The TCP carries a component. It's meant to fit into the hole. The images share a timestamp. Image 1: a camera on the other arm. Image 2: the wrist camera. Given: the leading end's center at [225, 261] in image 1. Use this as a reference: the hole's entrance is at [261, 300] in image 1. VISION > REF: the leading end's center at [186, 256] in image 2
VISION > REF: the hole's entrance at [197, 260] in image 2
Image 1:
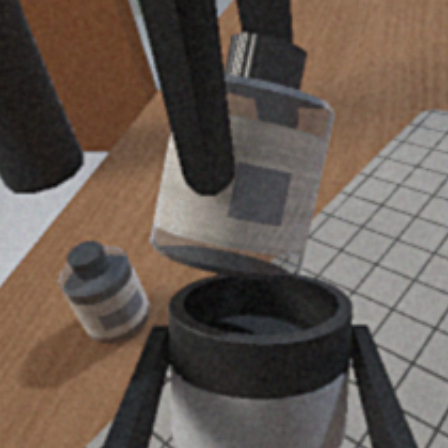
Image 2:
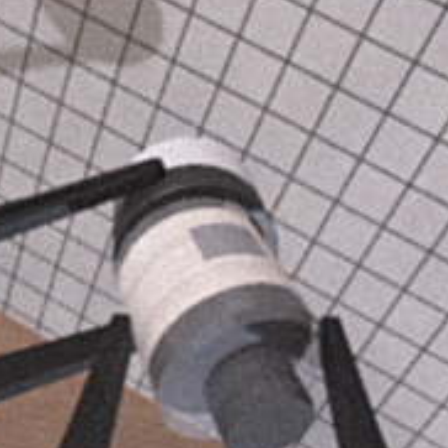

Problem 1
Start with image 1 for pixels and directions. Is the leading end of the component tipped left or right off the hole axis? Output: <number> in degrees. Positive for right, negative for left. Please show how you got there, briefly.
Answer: Leading end at [225, 261]
50 mm back along its center line: [263, 75]
If it were straight, that would be at [224, 67]
The difference has a component of 38.4 px right
At about 3.95 px/mm, that's 38.4 / 3.95 = 9.7 mm
Its rear end leans asin(9.7 / 50) = 11° that way, so its leading end points left
Answer: -11

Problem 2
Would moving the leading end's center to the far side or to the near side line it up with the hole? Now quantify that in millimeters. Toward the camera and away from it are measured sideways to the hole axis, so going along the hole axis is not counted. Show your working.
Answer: Image 1: leading end at [225, 261], hole at [261, 300]
Image 2: leading end at [186, 256], hole at [197, 260]
Let g be the gap along the axis, d the offset away from image 1's camera, and s the offset to the right in image 1
s ≈ -9.9 mm
In image 1 it looks 10.2 mm out along the axis: 0.92 g + 0.38 d + 0.01 s = 10.2
In image 2 it looks -2.9 mm across the axis (right is positive): 0.98 d + 0.21 s = -2.9
Solving: g = 11.5 mm, d = -0.8 mm
Answer: 0.8 mm to the far side

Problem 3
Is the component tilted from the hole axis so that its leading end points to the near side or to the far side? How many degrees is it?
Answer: 8 degrees to the near side

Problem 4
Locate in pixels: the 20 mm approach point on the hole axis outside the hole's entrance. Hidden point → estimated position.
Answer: [262, 230]

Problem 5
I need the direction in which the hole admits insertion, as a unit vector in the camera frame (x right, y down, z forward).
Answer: [-0.02, 0.97, 0.23]

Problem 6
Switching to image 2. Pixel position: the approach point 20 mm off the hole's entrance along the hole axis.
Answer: [206, 299]

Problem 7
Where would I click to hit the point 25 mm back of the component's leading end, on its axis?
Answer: [216, 318]

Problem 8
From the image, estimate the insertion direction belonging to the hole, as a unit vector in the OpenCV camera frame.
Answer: [-0.18, -0.43, 0.89]

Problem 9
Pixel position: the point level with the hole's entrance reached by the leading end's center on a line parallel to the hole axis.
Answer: [182, 235]

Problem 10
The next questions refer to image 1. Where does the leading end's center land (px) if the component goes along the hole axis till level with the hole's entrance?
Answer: [225, 301]
